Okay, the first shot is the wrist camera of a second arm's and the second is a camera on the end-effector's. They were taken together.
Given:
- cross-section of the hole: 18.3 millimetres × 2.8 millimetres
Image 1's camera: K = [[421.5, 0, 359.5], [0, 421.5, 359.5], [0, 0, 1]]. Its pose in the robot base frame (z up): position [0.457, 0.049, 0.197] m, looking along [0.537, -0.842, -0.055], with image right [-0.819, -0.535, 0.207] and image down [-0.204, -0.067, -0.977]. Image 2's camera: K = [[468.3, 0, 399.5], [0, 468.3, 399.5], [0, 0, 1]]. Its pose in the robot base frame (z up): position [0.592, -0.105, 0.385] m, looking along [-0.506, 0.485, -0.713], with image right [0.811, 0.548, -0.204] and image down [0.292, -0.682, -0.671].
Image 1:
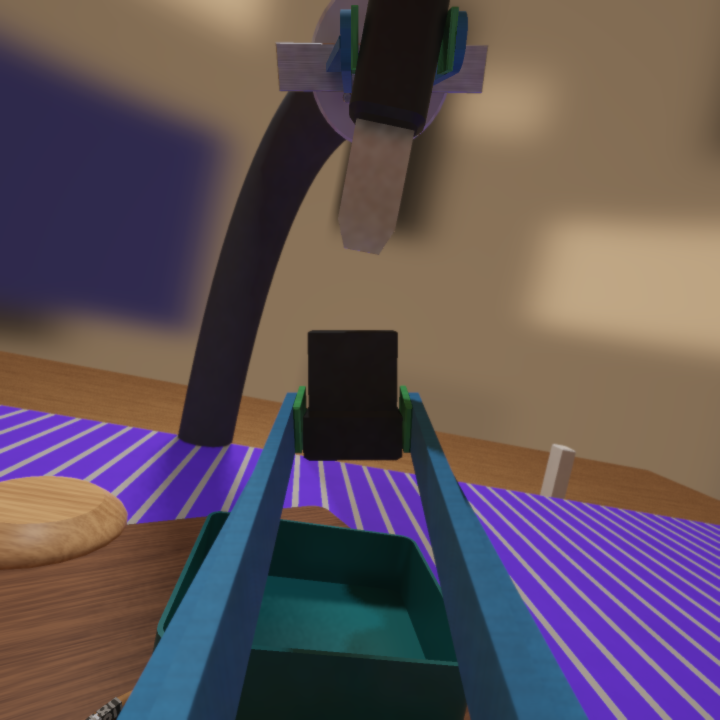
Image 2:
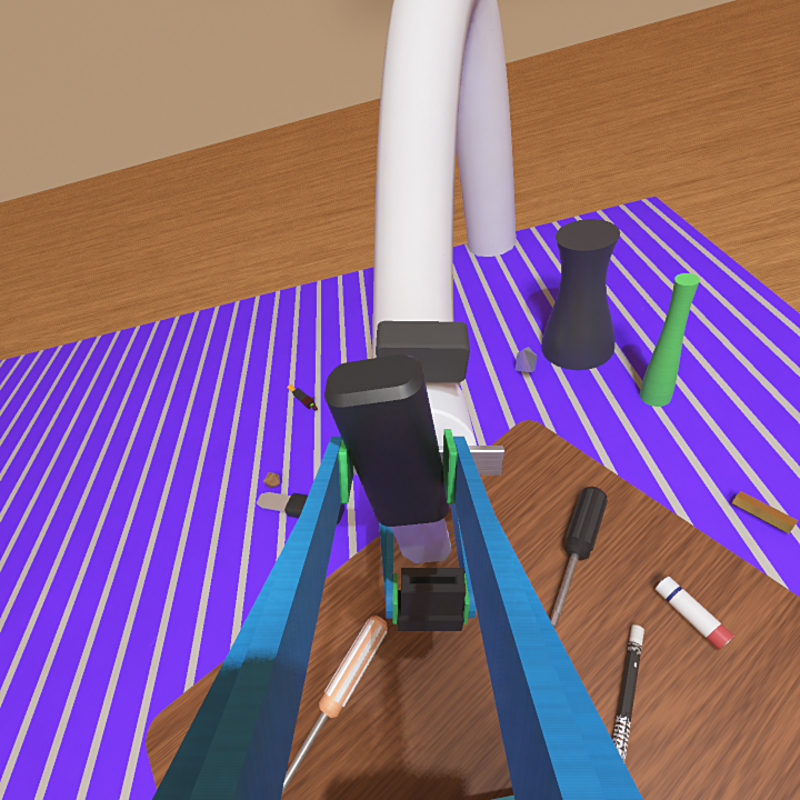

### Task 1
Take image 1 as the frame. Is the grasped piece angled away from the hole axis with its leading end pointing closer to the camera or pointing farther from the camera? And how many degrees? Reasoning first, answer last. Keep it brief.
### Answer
If it were straight, the grasped piece would be seen about 98° from end-on
It's seen about 100° from end-on
Its rear end leans 100 - 98 = 2° farther from the camera, so its leading end points closer to the camera
Answer: 2° closer

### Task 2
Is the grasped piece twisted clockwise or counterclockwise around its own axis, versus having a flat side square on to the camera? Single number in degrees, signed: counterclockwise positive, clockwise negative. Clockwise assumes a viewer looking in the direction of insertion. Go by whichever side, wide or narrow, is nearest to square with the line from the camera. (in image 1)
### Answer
-1

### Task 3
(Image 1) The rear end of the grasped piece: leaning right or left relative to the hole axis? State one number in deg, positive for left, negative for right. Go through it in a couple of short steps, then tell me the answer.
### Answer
Leading end at (361, 251)
50 mm back along its center line: (394, 80)
If it were straight, that would be at (361, 74)
The difference has a component of 32.6 px right
At about 3.44 px/mm, that's 32.6 / 3.44 = 9.5 mm
Its rear end leans asin(9.5 / 50) = 11° that way, so its leading end points left
Answer: -11

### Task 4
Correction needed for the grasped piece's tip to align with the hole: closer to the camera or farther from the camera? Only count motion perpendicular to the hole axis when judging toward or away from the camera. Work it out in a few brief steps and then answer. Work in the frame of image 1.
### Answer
Image 1: leading end at (361, 251), hole at (352, 330)
Image 2: leading end at (430, 560), hole at (433, 579)
Let g be the gap along the axis, d the offset away from image 1's camera, and s the offset to the right in image 1
s ≈ 2.6 mm
In image 1 it looks 24.0 mm out along the axis: 1.0 g + 0.04 d = 24.0
In image 2 it looks 6.1 mm out along the axis: 0.43 g - 0.89 d - 0.14 s = 6.1
Solving: g = 23.8 mm, d = 4.3 mm
Answer: Closer

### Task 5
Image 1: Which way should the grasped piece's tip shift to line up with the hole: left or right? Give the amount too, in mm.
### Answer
2.6 mm left
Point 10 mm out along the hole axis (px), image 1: (352, 296)
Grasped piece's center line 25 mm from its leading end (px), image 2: (419, 526)
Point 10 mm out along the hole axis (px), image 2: (434, 567)
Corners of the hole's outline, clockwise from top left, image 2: (410, 576), (455, 576), (455, 582), (410, 582)
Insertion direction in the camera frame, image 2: [0.00, 0.72, 0.69]
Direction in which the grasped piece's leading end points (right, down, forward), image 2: [0.19, 0.69, 0.70]
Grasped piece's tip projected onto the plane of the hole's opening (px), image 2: (427, 589)
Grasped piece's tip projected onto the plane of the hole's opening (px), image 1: (361, 330)

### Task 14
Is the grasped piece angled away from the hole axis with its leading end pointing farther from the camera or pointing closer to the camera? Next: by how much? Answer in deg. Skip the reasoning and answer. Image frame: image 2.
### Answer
3° farther
